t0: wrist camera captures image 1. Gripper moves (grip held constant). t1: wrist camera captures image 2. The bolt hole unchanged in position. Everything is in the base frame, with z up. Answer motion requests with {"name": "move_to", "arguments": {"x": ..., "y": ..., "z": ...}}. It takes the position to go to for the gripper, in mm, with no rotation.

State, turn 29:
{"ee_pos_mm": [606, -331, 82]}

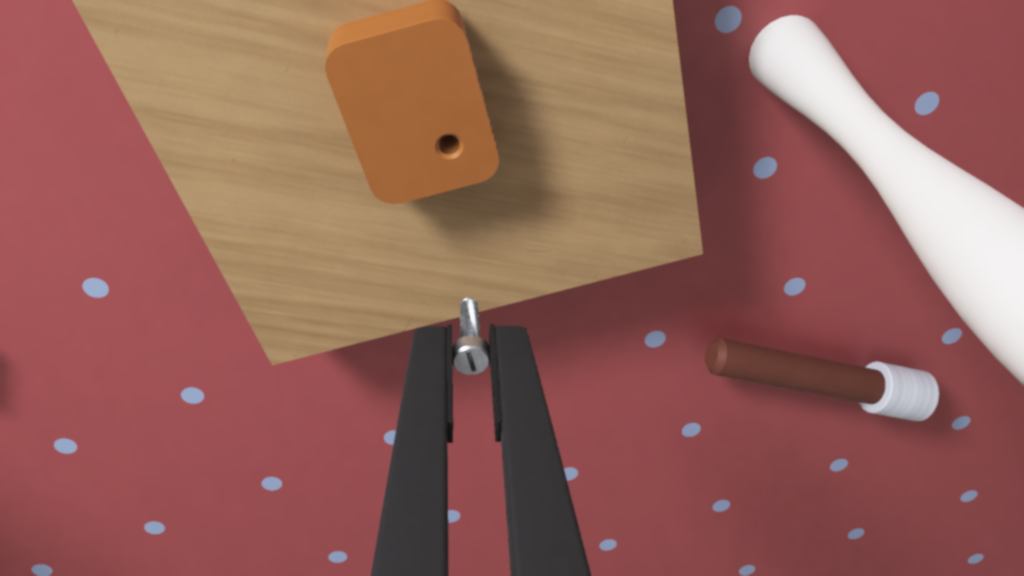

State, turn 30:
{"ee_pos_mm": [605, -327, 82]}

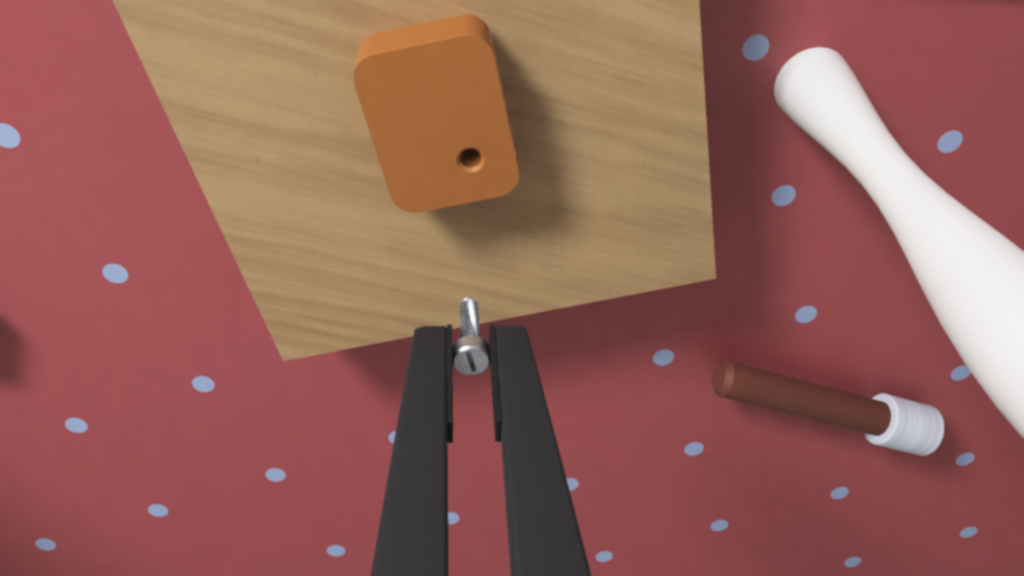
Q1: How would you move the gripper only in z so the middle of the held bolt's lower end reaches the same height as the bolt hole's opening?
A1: {"name": "move_to", "arguments": {"x": 605, "y": -327, "z": 51}}

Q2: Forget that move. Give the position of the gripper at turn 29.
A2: [606, -331, 82]
